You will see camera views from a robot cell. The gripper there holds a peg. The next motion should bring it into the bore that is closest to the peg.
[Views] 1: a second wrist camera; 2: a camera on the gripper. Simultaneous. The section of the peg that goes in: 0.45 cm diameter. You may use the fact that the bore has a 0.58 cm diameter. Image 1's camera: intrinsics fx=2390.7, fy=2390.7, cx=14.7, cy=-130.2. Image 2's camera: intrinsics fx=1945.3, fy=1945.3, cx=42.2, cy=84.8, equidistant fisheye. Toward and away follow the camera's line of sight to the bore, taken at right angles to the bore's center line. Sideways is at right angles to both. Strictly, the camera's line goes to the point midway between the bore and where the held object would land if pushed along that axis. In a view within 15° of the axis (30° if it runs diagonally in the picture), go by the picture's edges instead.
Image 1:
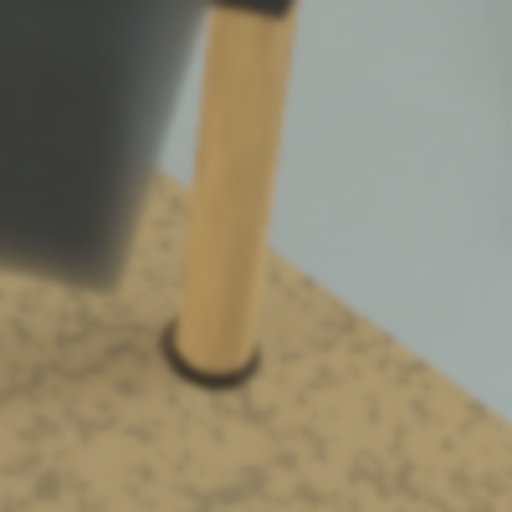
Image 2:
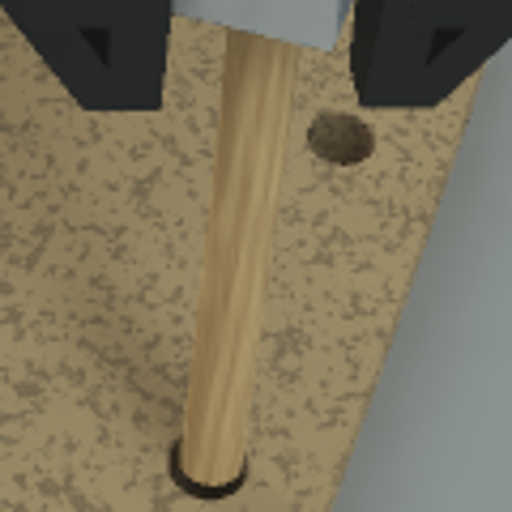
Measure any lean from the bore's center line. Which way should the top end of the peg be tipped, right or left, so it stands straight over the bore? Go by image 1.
It should be tipped right.
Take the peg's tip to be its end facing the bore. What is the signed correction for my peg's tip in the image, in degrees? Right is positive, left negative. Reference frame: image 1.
-10°
